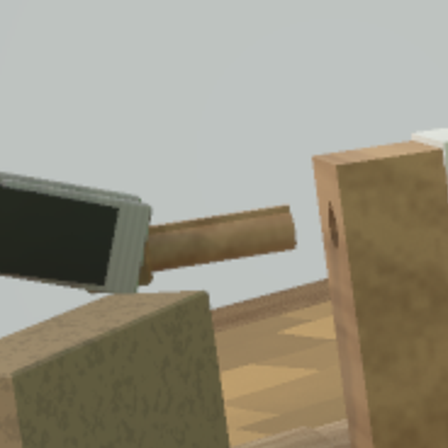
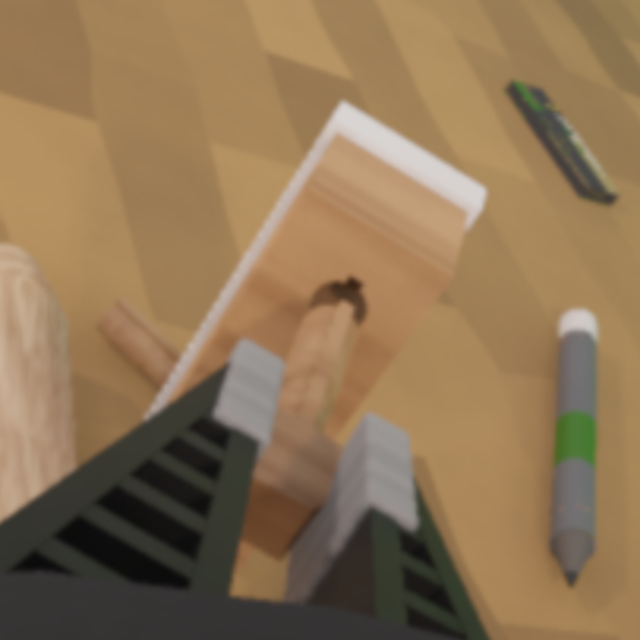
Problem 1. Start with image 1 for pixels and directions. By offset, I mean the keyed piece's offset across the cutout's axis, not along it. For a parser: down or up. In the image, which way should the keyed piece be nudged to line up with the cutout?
down
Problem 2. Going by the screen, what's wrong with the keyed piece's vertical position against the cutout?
It's high
